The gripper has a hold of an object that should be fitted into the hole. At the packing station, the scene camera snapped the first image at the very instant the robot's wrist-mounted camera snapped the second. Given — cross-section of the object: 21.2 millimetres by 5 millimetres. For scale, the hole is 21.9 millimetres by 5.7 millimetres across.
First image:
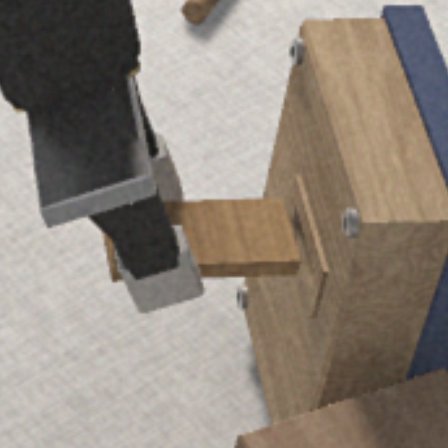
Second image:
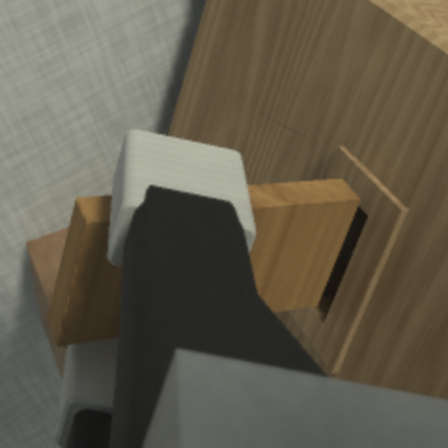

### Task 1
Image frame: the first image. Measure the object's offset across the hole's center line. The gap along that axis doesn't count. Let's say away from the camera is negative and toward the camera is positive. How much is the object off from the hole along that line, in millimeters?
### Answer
-2.5 mm

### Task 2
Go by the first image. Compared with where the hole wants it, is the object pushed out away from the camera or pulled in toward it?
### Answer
Pushed out

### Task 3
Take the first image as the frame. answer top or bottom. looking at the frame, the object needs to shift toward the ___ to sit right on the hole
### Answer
bottom
